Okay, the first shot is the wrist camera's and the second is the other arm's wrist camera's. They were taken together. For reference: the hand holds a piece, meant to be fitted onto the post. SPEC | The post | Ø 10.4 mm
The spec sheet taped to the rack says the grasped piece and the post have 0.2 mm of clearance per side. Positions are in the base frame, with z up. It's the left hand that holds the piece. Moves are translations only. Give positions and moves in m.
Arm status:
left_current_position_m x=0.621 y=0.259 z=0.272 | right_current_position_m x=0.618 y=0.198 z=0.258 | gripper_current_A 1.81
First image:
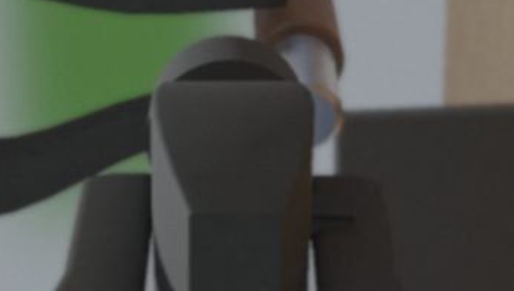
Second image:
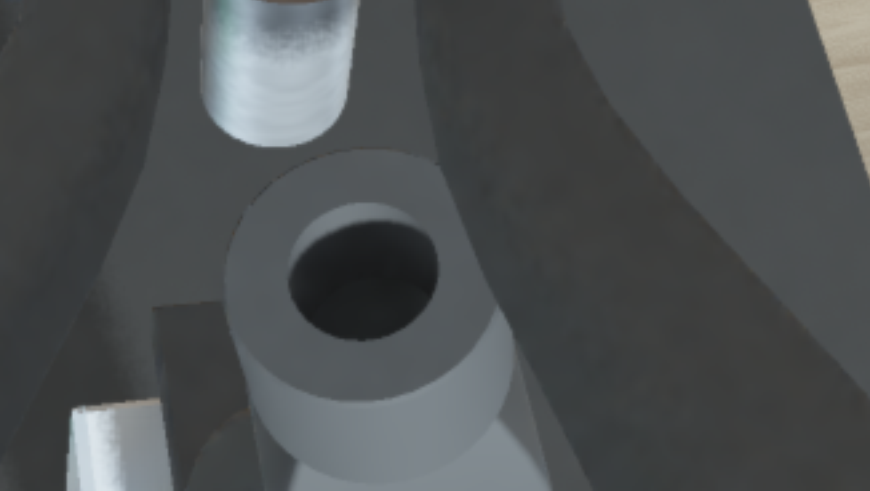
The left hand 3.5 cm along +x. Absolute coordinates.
x=0.656 y=0.259 z=0.272
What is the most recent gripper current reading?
1.81 A
